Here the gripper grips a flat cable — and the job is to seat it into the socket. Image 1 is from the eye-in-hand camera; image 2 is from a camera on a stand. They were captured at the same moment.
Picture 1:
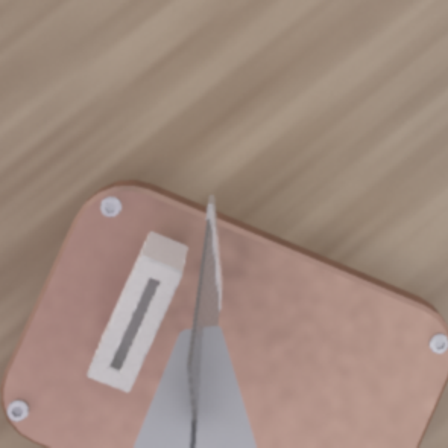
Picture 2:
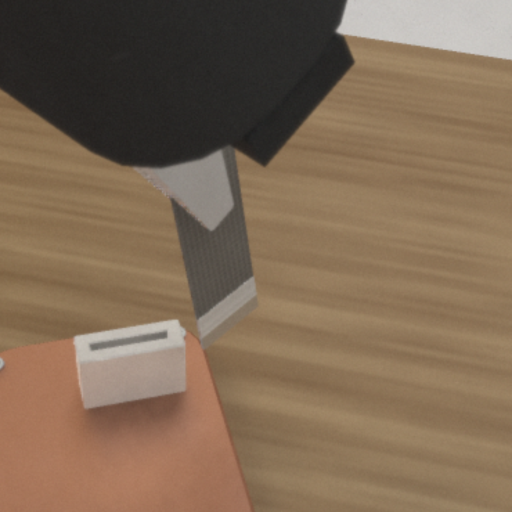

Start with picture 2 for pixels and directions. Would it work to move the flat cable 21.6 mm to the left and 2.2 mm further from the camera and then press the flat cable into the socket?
Not yet. Swing the flat cable's rear end 7.4 deg to the right and 3.8 deg further from the camera, pivoting on its tip. Roll it 29.3 deg clockwise, as seen from its rear end. Then make that move, and guide it straight in.
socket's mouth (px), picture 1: (134, 324)
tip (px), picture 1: (216, 239)
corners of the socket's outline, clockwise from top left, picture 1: (149, 277), (160, 282), (119, 371), (109, 367)
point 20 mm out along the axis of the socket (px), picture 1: (118, 375)
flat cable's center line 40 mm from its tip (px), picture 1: (201, 377)
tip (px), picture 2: (230, 326)
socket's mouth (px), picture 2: (129, 340)
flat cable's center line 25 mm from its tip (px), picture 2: (216, 248)
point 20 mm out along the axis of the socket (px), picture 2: (124, 274)
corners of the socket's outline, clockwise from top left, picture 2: (89, 343), (167, 330), (169, 336), (90, 350)
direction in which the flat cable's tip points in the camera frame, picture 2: [0.10, 0.63, 0.77]
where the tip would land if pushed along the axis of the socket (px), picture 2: (230, 345)
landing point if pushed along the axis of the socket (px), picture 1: (216, 229)

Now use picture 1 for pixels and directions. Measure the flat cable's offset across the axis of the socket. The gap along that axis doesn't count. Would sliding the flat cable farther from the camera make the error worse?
No

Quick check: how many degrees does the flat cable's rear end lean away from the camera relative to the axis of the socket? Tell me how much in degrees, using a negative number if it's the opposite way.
8.3

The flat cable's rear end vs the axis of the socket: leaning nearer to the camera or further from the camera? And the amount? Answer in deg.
further, 8.3 deg
